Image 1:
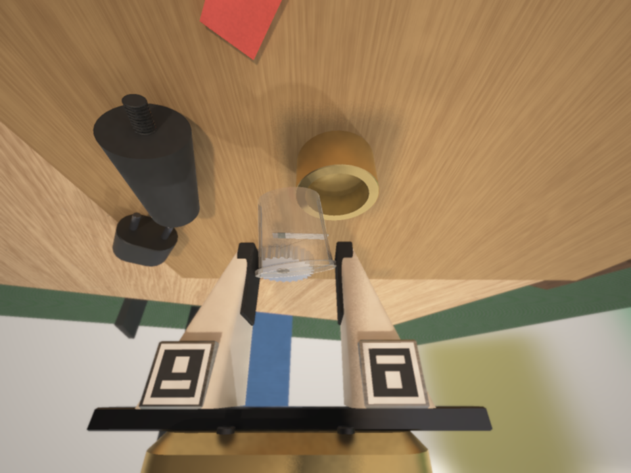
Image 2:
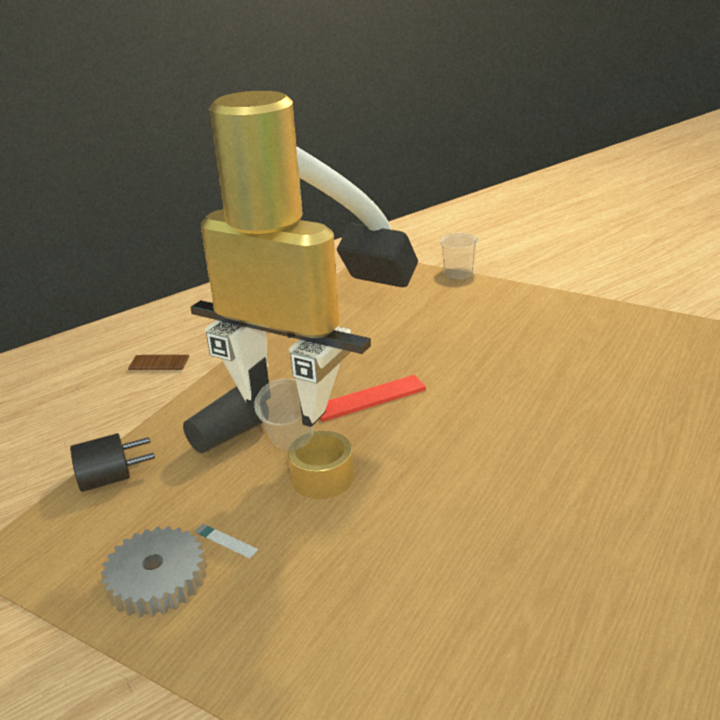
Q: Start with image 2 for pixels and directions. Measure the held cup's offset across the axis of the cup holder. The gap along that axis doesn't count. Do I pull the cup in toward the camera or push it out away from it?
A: Pull it in toward the camera, 16.7 mm.

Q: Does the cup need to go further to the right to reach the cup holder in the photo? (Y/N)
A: Y

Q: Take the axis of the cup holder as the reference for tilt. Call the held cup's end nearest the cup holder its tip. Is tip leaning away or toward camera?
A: away

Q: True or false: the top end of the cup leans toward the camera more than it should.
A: True

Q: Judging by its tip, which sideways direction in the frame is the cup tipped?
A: Right
